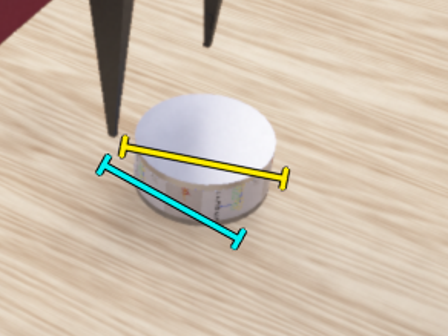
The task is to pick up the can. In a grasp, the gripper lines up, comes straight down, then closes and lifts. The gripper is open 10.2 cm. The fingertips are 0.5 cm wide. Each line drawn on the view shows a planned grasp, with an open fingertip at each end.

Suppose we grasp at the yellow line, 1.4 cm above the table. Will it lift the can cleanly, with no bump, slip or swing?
Yes.
